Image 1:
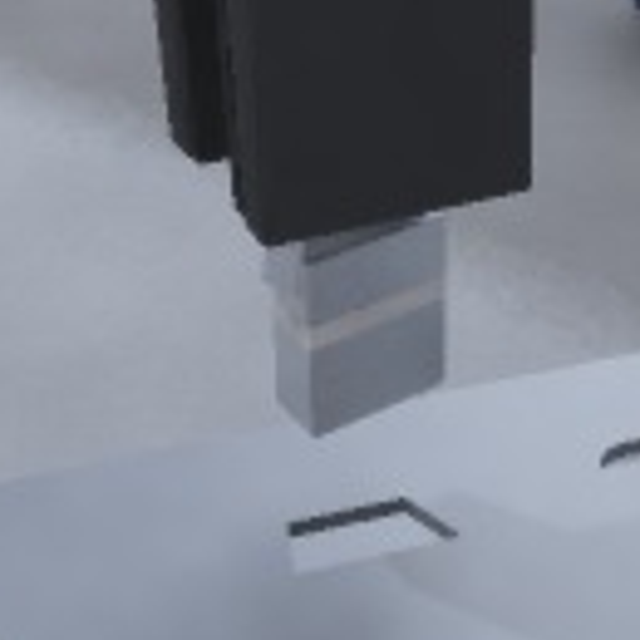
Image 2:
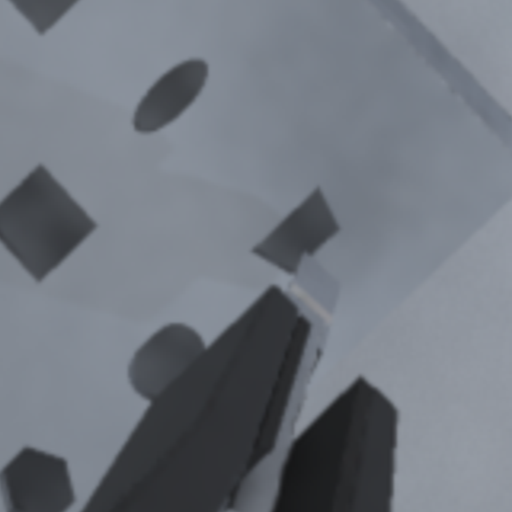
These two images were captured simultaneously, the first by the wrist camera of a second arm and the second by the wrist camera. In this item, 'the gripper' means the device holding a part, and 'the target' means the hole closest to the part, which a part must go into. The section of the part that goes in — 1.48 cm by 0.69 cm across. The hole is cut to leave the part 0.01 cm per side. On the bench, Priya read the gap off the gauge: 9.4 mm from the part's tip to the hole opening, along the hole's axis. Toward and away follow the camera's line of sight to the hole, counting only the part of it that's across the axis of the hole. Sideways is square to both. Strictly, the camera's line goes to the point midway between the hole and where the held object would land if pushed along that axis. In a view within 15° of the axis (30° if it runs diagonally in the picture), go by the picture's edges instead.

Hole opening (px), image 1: [362, 532]
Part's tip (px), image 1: [351, 398]
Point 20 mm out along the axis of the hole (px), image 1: [365, 325]
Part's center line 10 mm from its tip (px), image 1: [349, 289]
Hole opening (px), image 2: [300, 235]
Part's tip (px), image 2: [305, 303]
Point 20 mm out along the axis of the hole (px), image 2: [262, 307]
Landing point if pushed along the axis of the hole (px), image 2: [320, 269]
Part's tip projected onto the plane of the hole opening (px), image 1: [351, 492]

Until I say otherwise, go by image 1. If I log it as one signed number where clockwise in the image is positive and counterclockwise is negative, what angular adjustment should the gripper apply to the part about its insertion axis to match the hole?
20°

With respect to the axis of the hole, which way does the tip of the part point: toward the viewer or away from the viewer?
Toward

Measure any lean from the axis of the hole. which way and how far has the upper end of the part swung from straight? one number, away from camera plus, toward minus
+4°

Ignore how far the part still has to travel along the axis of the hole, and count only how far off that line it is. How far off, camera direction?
6.0 mm too far from the camera.

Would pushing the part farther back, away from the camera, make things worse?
Yes

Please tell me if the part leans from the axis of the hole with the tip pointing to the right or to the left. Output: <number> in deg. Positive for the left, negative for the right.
-2
